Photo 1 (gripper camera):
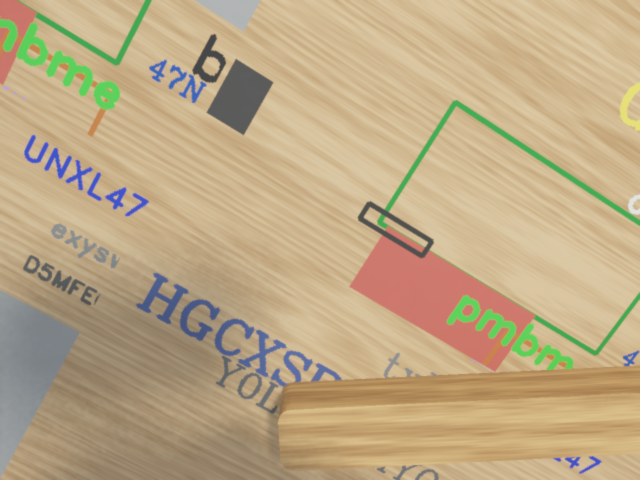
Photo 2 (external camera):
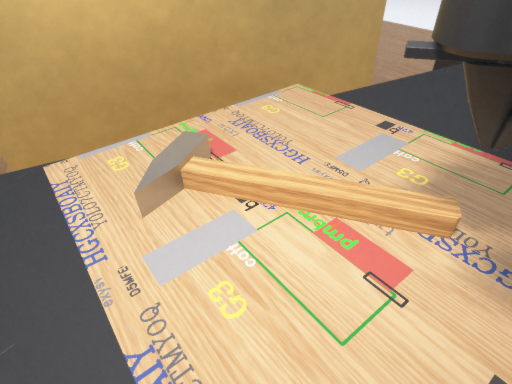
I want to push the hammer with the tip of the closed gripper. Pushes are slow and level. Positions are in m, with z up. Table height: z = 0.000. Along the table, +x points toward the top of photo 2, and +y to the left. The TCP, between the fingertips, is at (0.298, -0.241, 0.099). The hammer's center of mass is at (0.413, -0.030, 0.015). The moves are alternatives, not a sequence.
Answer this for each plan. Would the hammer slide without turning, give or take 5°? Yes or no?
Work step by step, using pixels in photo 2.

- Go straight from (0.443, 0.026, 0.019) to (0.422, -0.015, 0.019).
Center of mass: (191, 168)
Path: (146, 151) to (178, 160)
The line of the push goes through the center of mass.
That leaves almost no lever to turn it.
Answer: Yes

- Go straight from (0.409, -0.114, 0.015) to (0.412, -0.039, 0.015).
Center of mass: (191, 168)
Path: (271, 167) to (200, 168)
Looking along the push, its line passes 0.001 m left of the center of mass.
The fingertip meets that side 74° from head-on, so it slides along it, and the force ends up left of the center of mass.
That turns it clockwise.
Answer: No

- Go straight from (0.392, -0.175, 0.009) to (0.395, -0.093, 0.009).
Center of mass: (191, 168)
Path: (332, 180) to (252, 180)
Looking along the push, its line passes 0.015 m left of the center of mass.
Pushing on the left turns it clockwise.
Answer: No
